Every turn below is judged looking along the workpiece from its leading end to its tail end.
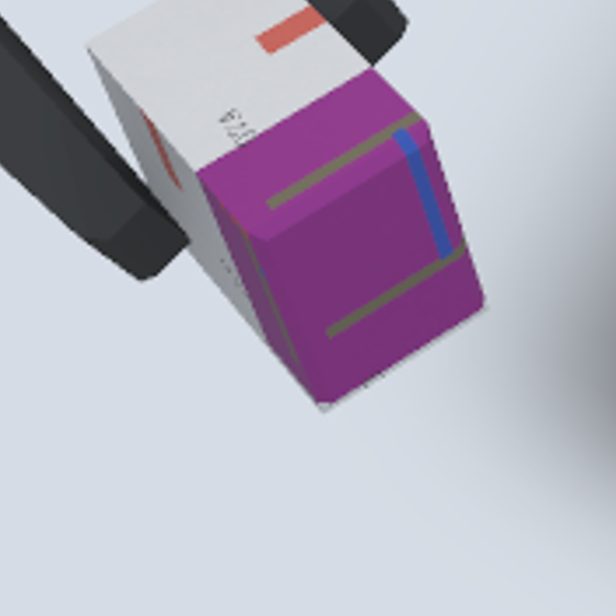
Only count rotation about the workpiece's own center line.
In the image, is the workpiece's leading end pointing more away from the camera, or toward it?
toward

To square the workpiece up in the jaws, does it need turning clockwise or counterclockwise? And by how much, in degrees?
counterclockwise, 18°

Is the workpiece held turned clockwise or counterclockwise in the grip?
clockwise
